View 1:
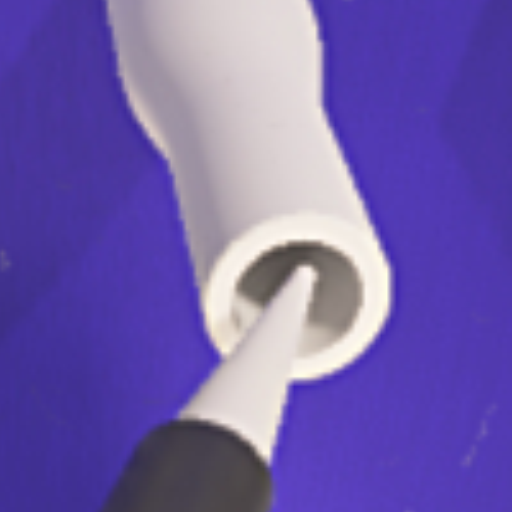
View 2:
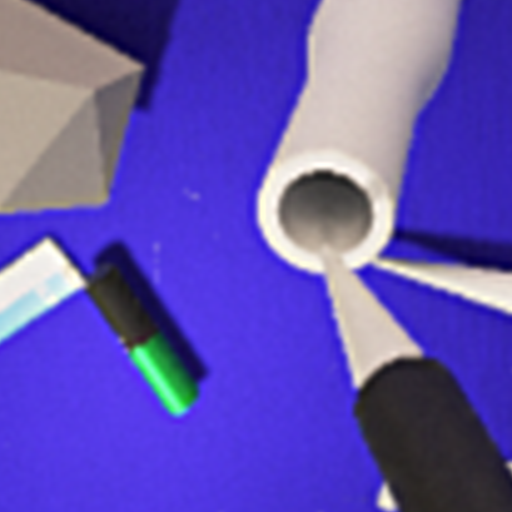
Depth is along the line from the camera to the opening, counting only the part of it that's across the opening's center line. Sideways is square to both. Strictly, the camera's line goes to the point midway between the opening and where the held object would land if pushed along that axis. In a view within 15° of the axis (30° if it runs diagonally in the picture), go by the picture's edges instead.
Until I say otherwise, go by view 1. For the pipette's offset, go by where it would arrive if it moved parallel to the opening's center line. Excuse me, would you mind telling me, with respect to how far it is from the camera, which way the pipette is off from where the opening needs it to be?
Too near the camera

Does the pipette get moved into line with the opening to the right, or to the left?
left

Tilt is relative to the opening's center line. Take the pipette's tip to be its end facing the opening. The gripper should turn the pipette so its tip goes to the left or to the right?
So the tip goes to the left.
